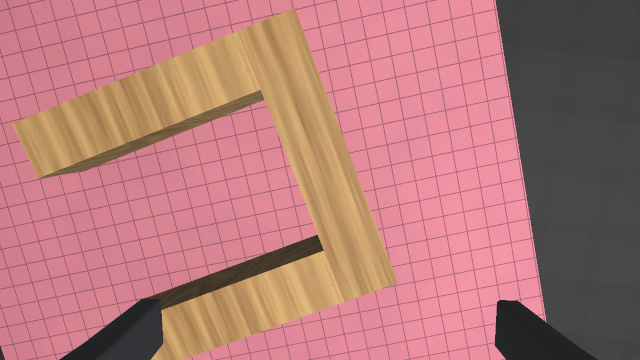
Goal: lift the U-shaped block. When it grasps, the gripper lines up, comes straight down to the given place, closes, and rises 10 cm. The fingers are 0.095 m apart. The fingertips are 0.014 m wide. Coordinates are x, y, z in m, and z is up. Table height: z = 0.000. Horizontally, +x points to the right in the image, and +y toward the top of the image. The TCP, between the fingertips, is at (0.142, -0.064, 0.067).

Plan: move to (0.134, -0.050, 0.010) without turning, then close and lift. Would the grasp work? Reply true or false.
true

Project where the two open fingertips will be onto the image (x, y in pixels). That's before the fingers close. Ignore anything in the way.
(199, 225) and (419, 225)

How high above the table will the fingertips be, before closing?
0.010 m

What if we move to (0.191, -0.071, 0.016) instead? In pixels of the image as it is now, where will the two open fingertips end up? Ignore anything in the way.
(332, 277) and (559, 278)

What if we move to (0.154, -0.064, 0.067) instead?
(204, 322) and (539, 324)

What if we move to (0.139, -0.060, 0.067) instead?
(151, 307) and (486, 308)

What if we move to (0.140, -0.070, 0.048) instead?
(183, 310) and (465, 311)

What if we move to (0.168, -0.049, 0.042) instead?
(266, 244) and (541, 245)

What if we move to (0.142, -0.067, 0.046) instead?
(189, 298) and (467, 299)

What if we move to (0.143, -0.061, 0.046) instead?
(192, 283) and (473, 284)
